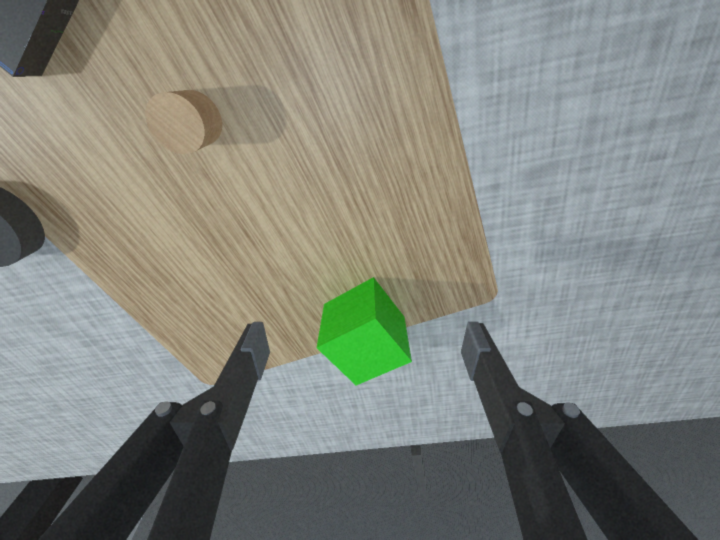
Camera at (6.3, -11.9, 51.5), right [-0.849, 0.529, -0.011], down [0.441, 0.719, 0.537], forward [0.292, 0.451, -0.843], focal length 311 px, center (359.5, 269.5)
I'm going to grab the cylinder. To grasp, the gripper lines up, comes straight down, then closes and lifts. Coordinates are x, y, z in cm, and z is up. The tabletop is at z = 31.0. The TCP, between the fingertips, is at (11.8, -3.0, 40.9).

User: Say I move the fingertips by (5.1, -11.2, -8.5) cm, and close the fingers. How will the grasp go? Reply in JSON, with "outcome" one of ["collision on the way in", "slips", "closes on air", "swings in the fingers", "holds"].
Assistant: {"outcome": "holds"}
